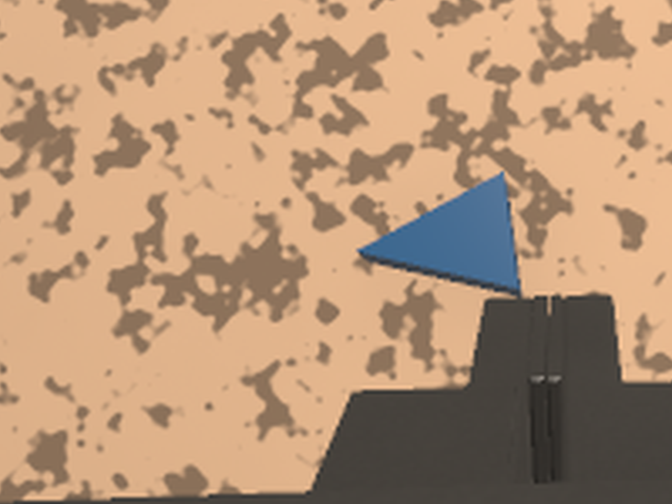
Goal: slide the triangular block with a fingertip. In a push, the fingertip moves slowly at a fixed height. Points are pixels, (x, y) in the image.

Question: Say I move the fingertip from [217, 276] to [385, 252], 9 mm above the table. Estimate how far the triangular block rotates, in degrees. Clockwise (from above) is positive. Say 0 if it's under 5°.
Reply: 0
